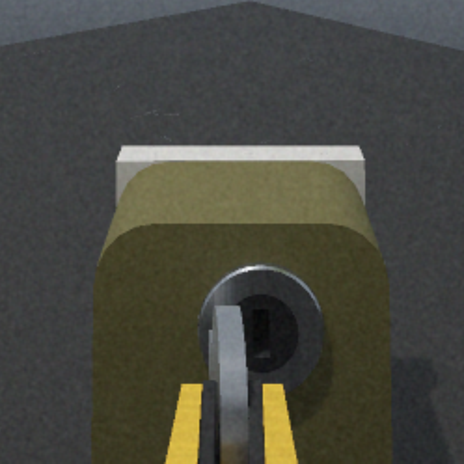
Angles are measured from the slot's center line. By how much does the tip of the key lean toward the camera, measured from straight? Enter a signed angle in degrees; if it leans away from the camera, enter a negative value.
-19°

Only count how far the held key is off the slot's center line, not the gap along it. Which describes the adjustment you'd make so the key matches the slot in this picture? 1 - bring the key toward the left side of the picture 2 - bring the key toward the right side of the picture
2

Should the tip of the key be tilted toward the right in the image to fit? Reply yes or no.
yes

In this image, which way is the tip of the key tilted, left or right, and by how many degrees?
Left, 5 degrees
